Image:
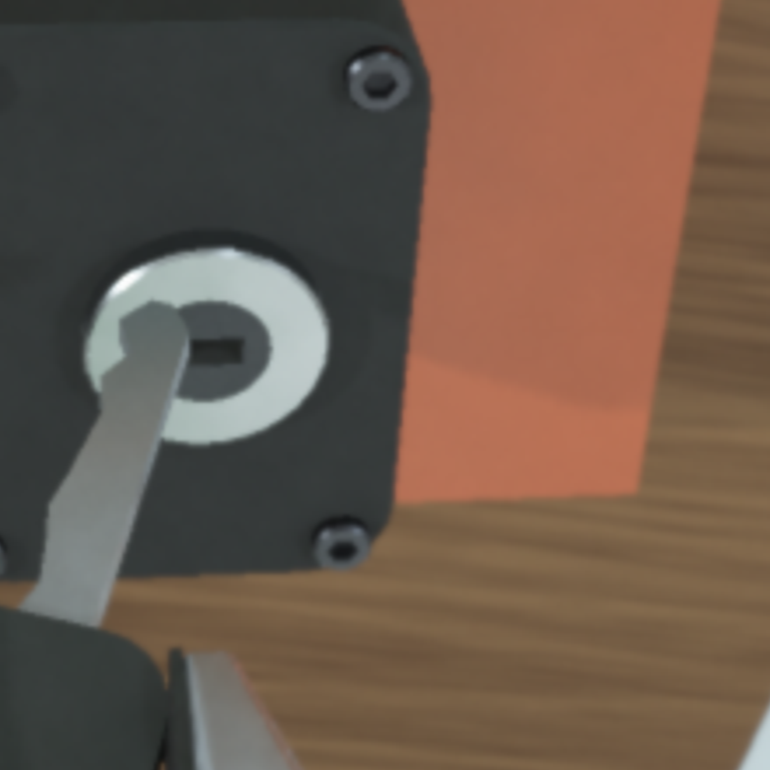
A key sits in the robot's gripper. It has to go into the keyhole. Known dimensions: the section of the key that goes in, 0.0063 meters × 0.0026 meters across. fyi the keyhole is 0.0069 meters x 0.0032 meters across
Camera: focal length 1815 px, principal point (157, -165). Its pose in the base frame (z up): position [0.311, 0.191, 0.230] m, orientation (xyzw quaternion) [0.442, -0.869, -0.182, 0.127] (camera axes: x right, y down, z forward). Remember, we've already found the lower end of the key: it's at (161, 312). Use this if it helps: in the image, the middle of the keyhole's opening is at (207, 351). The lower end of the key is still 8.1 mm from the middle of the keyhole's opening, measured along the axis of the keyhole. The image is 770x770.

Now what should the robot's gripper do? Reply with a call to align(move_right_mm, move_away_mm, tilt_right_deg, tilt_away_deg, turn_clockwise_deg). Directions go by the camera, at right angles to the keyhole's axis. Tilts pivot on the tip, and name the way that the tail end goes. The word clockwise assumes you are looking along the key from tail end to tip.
align(3.7, 12.1, 18, -1, -1)

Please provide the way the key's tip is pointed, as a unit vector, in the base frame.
[-0.14, -0.27, -0.95]

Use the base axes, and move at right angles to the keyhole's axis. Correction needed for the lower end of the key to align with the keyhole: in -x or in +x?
-x

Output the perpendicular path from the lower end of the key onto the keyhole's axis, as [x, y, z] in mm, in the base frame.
[-12.4, 2.8, 0.0]
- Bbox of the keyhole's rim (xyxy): [170, 337, 244, 366]
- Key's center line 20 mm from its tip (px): (99, 487)
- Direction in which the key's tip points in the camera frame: [0.25, -0.45, 0.86]
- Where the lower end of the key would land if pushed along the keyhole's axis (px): (156, 253)
